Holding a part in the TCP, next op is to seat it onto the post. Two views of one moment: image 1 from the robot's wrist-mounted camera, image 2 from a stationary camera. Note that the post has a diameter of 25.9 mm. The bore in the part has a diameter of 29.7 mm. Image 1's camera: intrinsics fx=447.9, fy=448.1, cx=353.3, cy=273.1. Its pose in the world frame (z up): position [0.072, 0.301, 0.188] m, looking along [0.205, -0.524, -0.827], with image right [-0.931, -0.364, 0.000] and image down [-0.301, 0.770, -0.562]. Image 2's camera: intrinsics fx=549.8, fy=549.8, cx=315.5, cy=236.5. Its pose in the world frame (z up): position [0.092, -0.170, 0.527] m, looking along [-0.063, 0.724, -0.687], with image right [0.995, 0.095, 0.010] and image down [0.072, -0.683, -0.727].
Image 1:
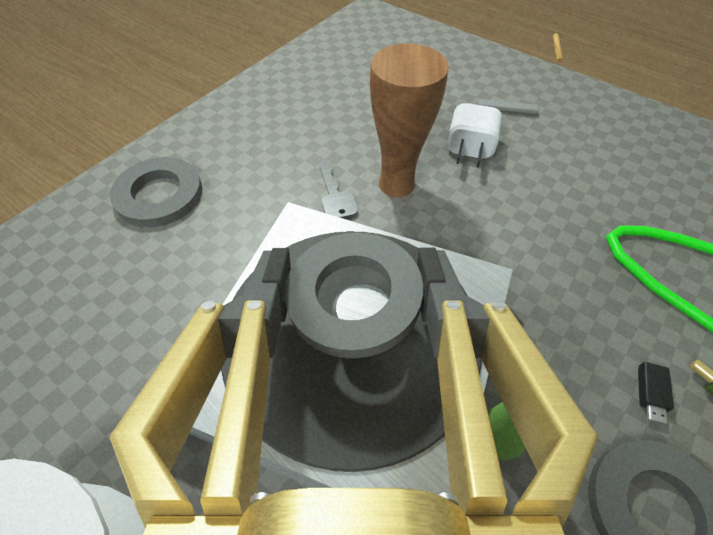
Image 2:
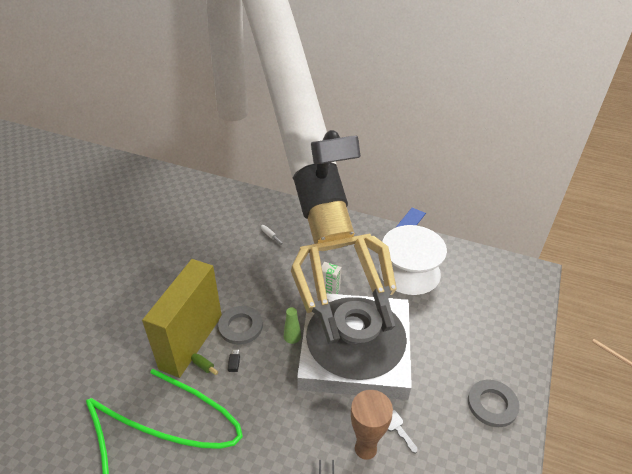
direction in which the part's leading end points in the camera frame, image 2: [-0.08, 0.73, 0.67]
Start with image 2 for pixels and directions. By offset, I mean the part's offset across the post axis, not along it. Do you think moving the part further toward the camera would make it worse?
Yes
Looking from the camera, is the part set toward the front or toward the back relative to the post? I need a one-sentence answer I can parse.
It is set toward the front.
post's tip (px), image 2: x=353, y=324
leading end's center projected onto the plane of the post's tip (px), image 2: x=357, y=325
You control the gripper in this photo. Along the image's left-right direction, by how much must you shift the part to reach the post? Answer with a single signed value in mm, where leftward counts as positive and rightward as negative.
+4.6 mm
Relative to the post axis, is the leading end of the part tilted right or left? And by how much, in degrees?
left, 4°
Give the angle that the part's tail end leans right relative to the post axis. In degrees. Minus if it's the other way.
4
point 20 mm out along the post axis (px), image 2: x=354, y=313
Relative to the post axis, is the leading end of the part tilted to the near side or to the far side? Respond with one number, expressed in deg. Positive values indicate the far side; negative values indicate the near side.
-1
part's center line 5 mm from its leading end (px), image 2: x=357, y=320
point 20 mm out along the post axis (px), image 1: x=364, y=280
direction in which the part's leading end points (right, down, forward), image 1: [0.07, 0.56, 0.82]
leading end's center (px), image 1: x=354, y=296
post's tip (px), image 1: x=363, y=307
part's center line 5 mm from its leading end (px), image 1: x=353, y=289
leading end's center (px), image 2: x=357, y=323
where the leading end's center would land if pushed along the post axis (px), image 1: x=354, y=301
